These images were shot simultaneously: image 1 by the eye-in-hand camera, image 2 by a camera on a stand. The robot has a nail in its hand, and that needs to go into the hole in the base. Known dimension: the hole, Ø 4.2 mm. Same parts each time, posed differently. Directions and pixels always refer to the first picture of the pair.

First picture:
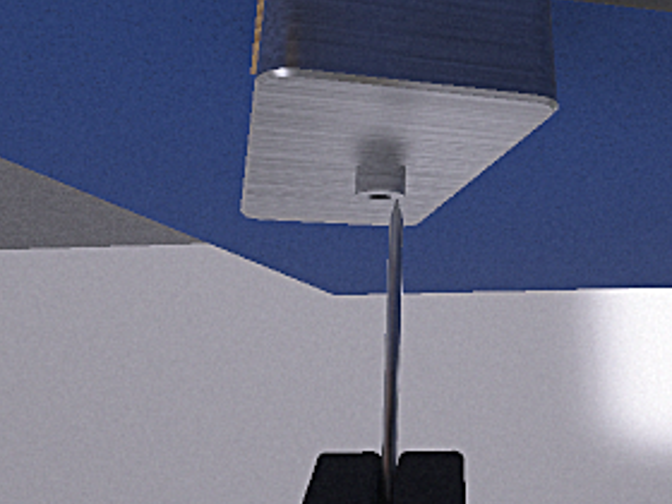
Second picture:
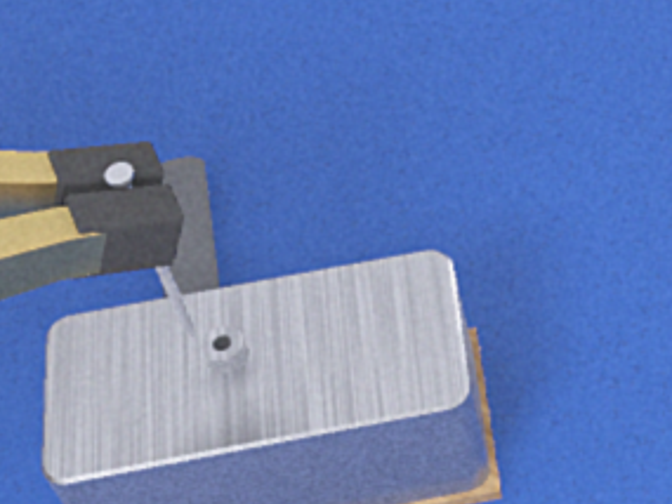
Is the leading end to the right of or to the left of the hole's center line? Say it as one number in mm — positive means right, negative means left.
3.0
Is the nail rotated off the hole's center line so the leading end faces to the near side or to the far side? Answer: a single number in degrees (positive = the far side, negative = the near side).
0
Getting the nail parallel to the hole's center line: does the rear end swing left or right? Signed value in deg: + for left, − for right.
0
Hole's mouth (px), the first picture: (379,196)
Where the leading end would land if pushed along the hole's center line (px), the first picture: (397,190)

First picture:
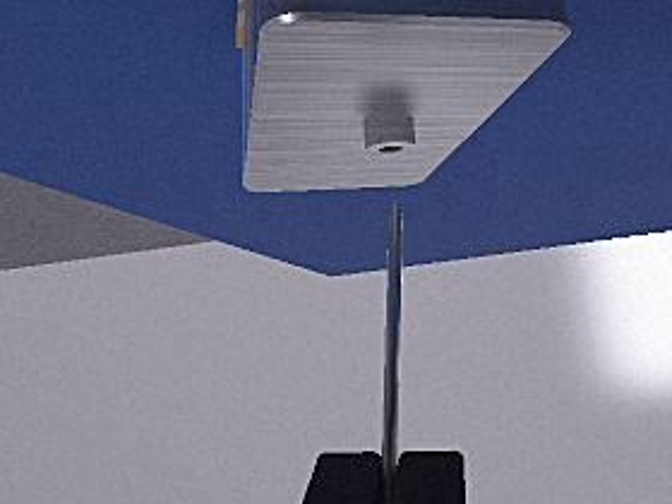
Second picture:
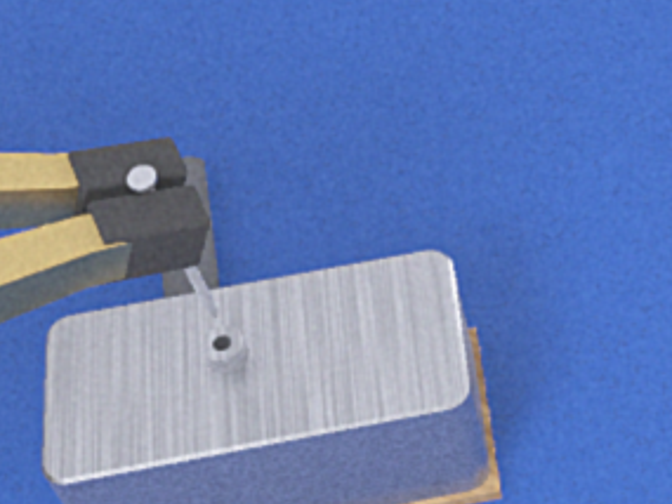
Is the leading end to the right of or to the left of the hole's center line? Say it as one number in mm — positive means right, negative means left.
0.3
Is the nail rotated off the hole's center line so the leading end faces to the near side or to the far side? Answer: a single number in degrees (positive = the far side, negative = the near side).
2
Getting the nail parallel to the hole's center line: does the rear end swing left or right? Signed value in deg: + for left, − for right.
-6
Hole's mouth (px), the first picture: (390,149)
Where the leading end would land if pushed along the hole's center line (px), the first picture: (392,150)

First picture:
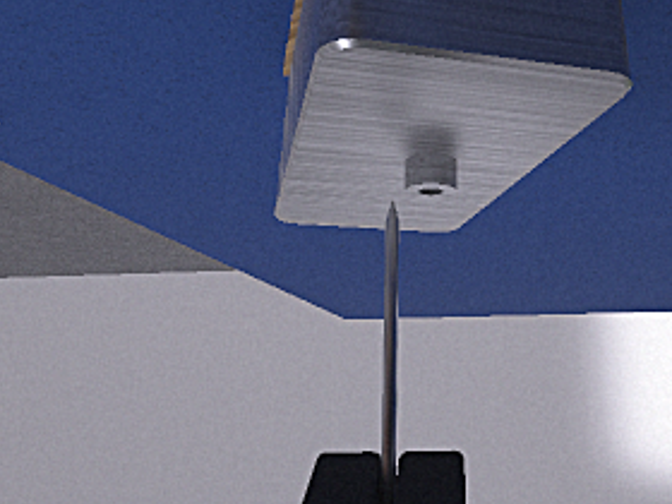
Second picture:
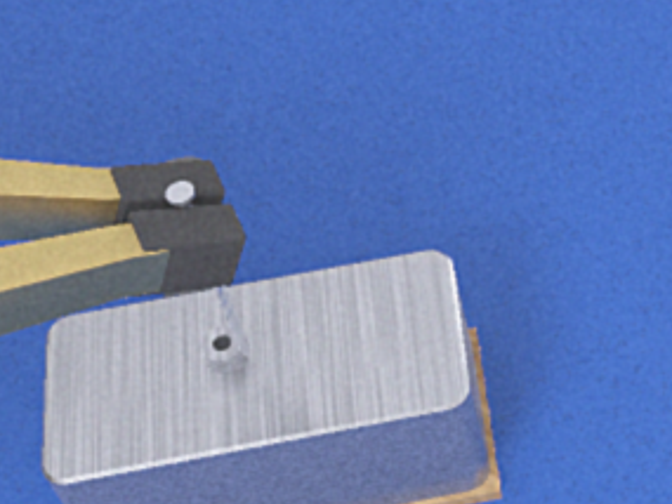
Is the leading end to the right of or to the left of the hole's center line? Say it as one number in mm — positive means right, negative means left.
-6.5
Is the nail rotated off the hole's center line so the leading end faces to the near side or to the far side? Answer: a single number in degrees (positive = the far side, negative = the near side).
0
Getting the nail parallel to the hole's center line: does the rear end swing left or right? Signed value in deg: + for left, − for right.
1
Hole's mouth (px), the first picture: (430,191)
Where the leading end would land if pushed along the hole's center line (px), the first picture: (392,198)

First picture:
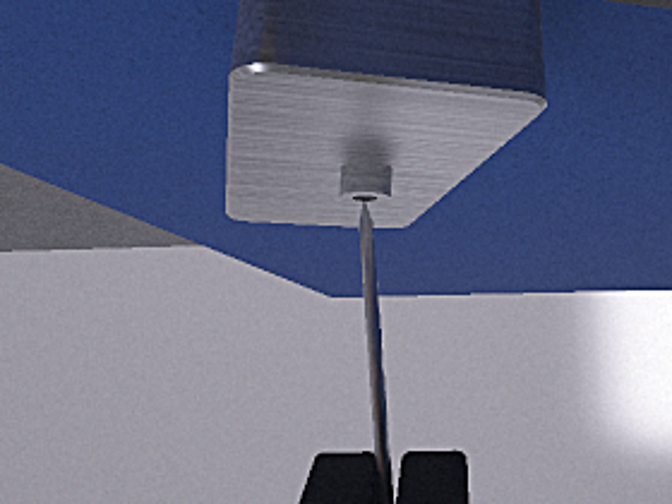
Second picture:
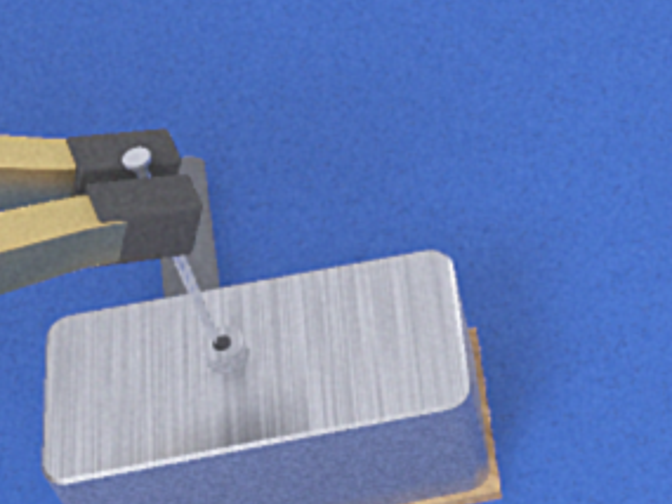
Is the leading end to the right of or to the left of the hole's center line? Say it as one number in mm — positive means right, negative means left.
-0.1
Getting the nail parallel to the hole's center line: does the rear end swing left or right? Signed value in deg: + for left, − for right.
7
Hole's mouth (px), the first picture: (365,198)
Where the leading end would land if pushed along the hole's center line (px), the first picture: (364,196)

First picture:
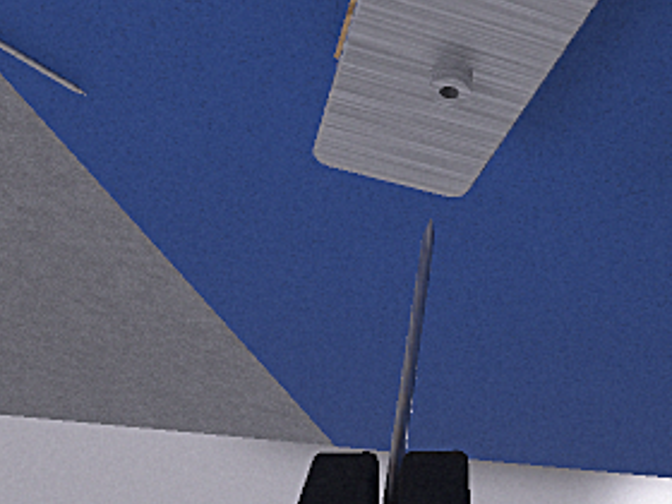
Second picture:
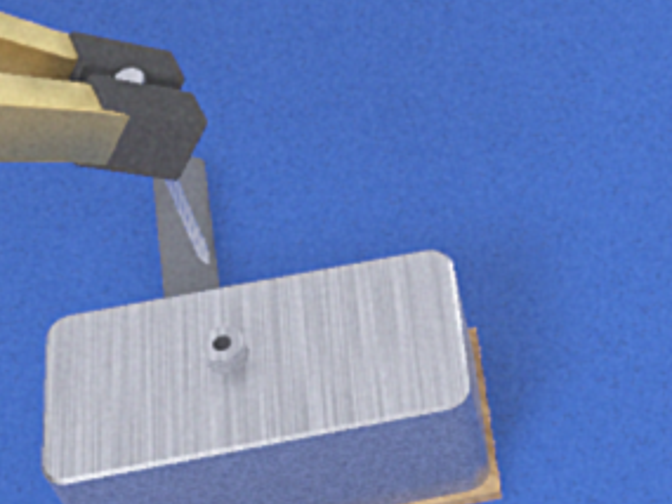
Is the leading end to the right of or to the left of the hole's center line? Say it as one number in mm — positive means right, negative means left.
0.0
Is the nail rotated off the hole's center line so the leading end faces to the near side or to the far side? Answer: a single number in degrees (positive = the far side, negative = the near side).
0
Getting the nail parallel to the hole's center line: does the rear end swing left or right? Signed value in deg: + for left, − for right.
0
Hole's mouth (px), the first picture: (449,92)
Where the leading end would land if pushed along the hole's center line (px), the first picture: (447,103)

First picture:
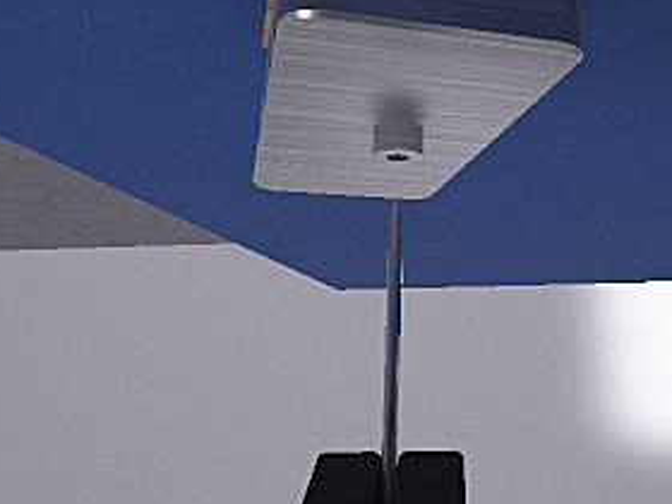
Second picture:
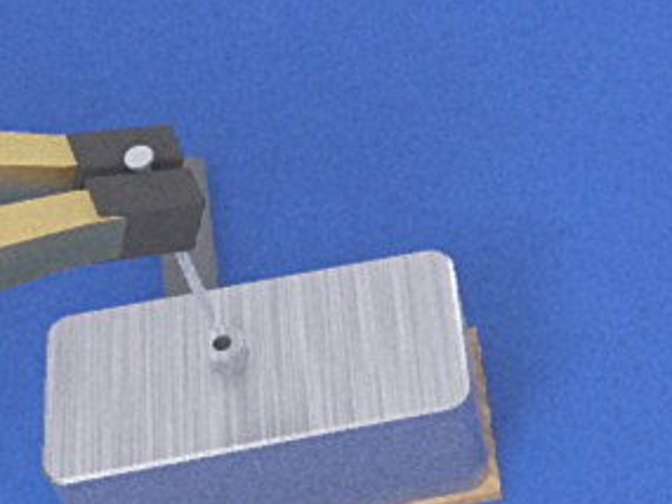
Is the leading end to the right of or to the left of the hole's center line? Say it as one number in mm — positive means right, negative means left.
0.0
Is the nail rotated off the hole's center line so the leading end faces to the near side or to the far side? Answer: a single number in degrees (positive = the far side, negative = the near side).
0
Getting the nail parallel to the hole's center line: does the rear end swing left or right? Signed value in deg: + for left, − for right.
0
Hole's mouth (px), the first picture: (397,157)
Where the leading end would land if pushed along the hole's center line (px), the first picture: (397,157)
